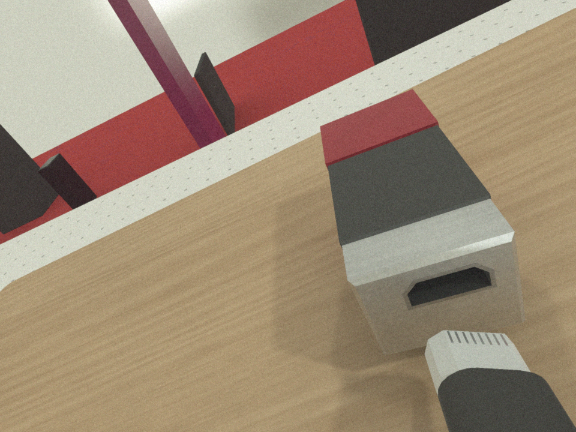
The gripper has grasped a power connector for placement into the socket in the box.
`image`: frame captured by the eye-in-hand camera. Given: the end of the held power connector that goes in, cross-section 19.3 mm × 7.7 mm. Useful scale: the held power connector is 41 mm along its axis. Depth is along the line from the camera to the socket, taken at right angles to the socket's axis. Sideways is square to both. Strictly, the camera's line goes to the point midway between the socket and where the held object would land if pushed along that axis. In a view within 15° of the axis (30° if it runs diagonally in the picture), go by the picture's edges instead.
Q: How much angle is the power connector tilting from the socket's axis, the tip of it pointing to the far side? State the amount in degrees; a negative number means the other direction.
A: 10
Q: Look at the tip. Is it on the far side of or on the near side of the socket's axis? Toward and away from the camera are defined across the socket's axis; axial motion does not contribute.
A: far side
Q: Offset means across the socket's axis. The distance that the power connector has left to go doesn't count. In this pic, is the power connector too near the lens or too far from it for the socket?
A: Too far
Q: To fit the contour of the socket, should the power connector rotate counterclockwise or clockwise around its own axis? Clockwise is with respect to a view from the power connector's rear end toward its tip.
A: counterclockwise
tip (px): (469, 343)
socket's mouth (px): (447, 285)
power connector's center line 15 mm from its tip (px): (495, 400)
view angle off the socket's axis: 50 degrees
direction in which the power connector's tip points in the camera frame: [0.07, -0.45, 0.89]
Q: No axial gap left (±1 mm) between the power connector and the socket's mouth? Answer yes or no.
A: no
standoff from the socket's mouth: 11.7 mm
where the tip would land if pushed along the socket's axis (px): (452, 304)
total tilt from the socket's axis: 10 degrees
